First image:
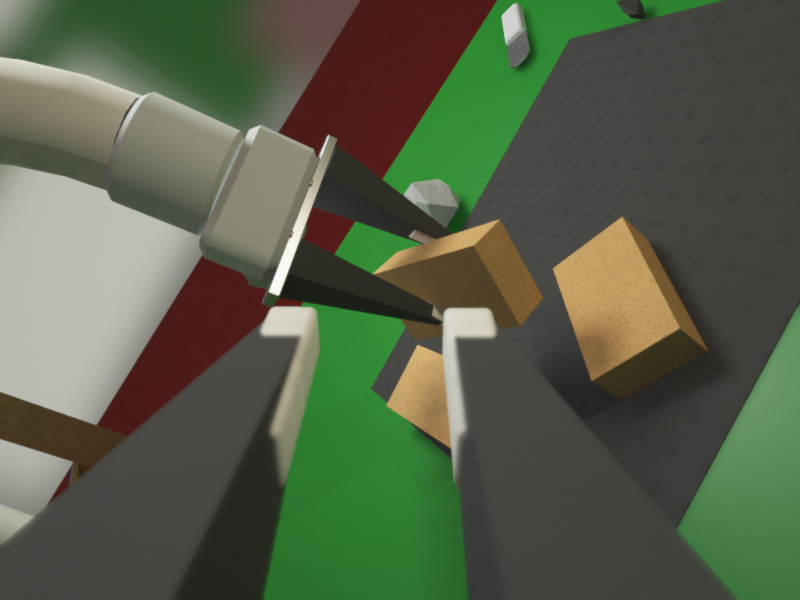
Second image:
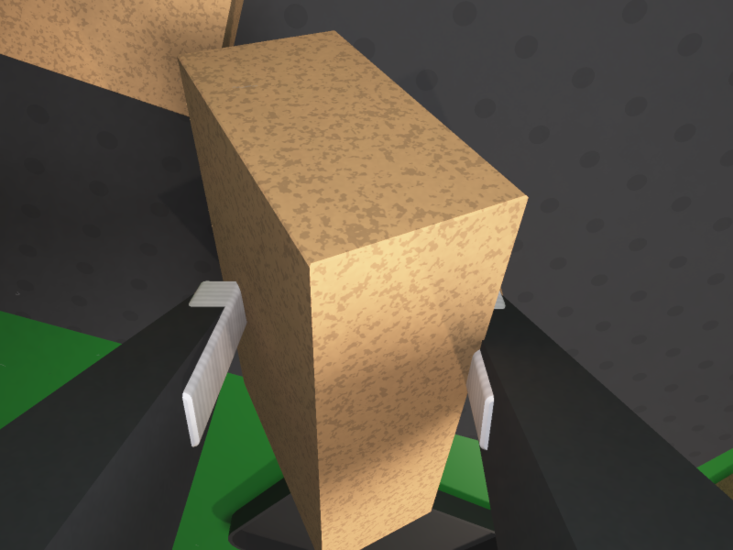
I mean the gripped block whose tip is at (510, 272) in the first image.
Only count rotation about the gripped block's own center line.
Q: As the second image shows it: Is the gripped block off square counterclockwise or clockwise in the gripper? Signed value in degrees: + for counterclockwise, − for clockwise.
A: +28
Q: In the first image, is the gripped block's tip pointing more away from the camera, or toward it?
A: toward
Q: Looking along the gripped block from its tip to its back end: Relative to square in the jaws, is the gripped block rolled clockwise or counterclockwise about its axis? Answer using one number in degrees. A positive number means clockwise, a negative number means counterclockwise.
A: +28
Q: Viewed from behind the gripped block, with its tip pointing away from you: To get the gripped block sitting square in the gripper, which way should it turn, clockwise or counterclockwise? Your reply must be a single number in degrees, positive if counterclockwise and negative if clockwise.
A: -28
